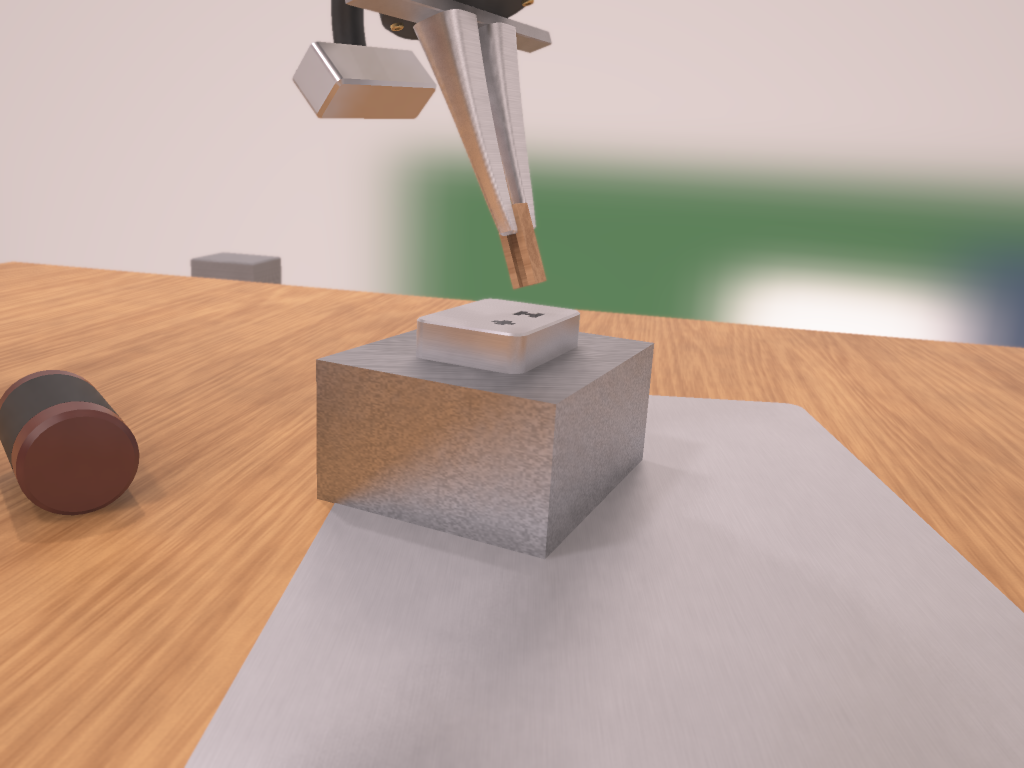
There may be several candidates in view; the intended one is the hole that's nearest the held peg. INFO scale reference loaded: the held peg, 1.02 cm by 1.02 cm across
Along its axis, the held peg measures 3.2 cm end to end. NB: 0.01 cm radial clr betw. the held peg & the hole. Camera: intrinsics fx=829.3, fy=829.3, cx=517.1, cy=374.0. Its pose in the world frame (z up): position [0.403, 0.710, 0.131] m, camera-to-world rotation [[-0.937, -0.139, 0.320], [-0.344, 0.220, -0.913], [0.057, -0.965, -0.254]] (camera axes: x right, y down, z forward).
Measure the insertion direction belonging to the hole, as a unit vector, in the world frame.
[0.00, 0.00, -1.00]
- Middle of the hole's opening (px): (528, 314)
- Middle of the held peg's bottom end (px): (530, 285)
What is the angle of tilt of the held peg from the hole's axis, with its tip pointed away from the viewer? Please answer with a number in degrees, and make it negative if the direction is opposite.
-8
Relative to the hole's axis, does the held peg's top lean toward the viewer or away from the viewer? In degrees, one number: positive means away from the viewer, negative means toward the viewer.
8
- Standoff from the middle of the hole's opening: 11.8 mm
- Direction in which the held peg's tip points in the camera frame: [0.25, 0.96, 0.12]
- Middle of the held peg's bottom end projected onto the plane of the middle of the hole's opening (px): (528, 314)
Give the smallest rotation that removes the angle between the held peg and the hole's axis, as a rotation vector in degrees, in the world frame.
[-1, -19, 0]
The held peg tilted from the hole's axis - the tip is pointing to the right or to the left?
Right
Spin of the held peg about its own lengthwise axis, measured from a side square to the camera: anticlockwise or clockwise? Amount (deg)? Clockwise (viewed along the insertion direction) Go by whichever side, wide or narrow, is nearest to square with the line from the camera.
Clockwise, 27 degrees
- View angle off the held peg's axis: 89 degrees
